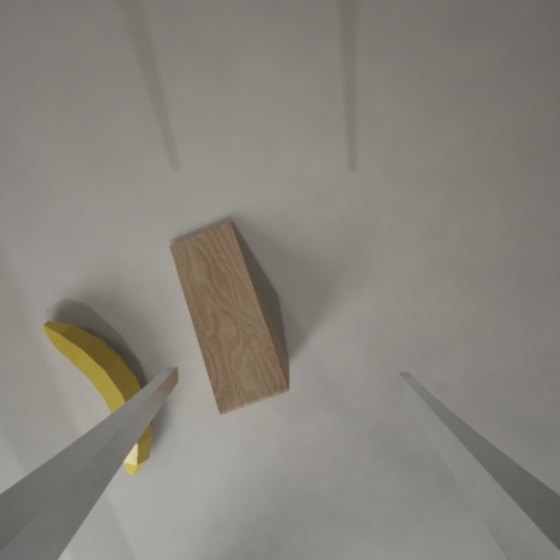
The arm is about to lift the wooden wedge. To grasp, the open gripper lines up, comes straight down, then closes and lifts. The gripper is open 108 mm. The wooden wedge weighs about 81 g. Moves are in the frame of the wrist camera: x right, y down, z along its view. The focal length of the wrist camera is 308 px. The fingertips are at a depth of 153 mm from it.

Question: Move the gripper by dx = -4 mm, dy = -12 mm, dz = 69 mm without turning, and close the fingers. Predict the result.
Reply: A finger hits the wooden wedge on the way in.
